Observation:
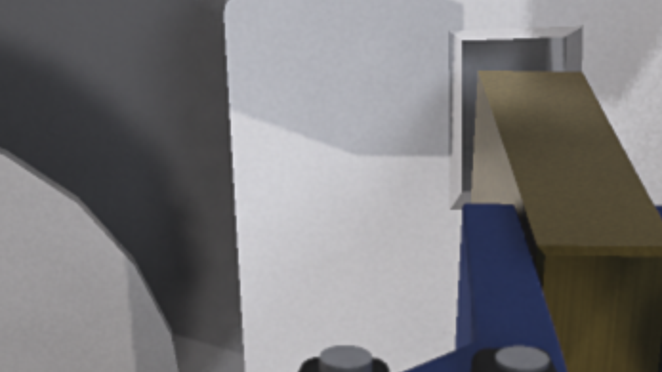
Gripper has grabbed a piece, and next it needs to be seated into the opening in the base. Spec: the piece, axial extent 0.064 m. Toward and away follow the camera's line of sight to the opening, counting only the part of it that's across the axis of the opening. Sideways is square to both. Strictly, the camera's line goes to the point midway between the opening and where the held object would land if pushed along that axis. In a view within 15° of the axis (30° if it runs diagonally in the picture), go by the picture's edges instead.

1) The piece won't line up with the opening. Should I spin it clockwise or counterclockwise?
Spin it 3° counterclockwise.
